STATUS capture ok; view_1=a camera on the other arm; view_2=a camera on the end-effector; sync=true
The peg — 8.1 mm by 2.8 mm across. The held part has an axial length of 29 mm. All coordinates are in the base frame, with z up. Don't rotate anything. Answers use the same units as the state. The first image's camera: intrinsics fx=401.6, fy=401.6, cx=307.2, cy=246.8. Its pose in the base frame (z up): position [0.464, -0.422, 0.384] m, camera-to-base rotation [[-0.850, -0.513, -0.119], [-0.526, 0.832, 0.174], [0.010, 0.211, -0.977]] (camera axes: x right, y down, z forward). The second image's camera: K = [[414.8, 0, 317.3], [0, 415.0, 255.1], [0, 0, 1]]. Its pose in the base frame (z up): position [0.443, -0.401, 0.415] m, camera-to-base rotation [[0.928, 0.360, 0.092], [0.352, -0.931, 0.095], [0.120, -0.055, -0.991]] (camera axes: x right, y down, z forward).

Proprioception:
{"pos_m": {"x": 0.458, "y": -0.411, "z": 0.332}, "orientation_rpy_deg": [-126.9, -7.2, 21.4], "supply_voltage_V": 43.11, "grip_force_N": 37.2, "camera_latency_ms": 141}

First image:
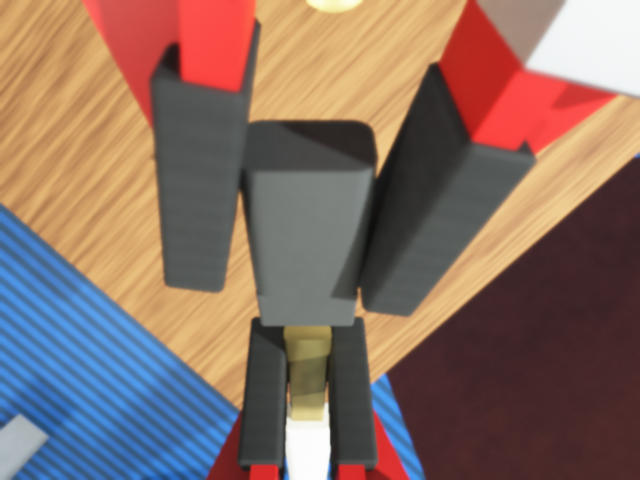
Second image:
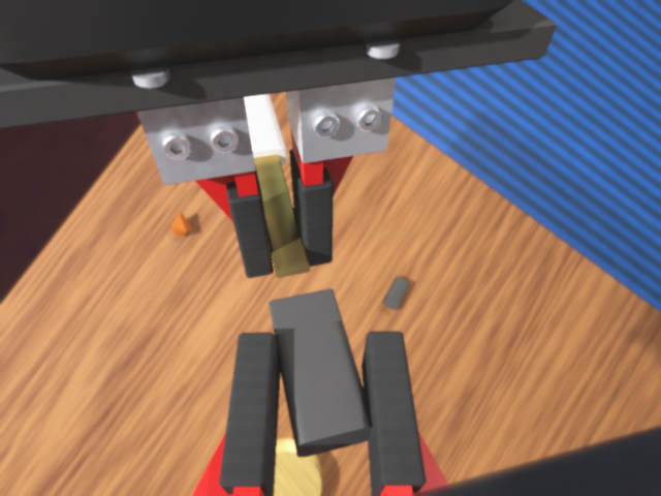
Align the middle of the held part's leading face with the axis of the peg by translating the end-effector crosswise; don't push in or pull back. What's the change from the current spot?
{"x": 0.000, "y": 0.000, "z": 0.000}
